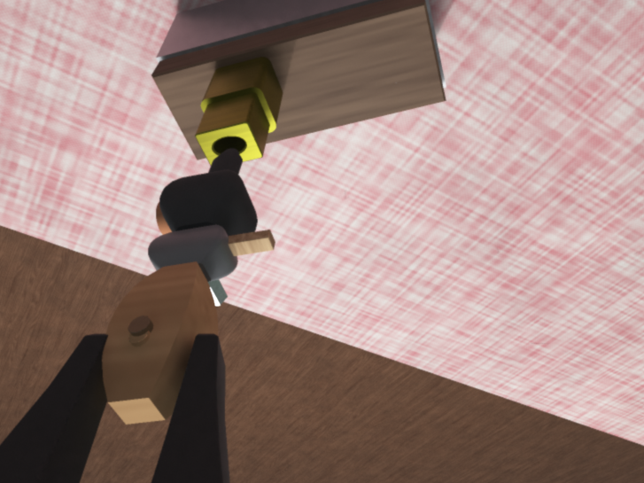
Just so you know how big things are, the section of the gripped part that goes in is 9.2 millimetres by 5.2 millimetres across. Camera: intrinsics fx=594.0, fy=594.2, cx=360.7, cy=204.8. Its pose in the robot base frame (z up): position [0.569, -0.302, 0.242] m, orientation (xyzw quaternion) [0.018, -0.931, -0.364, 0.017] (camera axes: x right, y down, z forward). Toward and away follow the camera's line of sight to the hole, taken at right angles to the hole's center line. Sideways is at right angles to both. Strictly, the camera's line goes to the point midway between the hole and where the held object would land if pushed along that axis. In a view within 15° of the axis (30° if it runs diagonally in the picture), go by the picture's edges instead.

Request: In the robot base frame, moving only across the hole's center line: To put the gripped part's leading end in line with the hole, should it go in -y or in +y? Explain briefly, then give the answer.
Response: Move right ≈ -1.0 mm, along [-0.94, 0.33, 0.04]
Move away from the camera ≈ 5.0 mm, along [0.33, 0.94, 0.06]
y: -1.0 × 0.33 + 5.0 × 0.94 = 4.4 mm
Answer: +y

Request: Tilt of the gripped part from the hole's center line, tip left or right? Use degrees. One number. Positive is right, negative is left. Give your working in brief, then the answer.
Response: Tip at (231, 151)
50 mm back along its center line: (187, 271)
If it were straight, that would be at (193, 273)
The difference has a component of 6.5 px left
At about 4.51 px/mm, that's 6.5 / 4.51 = 1.4 mm
Its back end leans asin(1.4 / 50) = 2° that way, so its tip points right
Answer: +2

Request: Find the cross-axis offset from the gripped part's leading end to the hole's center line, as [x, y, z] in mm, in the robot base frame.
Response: [2.6, 4.4, 0.2]

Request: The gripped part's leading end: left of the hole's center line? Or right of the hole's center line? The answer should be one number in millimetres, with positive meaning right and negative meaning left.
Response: +1.0

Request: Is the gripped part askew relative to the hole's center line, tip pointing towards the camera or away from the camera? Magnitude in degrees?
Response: 0 degrees

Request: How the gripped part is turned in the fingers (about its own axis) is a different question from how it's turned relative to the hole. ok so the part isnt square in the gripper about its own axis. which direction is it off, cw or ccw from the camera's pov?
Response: ccw

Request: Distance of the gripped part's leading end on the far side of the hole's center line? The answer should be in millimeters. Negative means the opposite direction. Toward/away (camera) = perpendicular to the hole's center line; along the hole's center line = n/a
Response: -5.0

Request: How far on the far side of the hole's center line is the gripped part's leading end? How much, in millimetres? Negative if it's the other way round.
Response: -5.0

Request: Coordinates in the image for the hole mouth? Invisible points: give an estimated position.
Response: (229, 146)

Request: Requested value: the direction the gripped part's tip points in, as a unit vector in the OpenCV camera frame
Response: [0.03, -0.62, 0.79]

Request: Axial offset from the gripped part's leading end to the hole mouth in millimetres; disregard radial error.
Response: 9.4 mm

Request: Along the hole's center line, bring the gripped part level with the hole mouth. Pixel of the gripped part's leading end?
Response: (236, 134)

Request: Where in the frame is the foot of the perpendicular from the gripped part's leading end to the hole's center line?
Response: (223, 163)
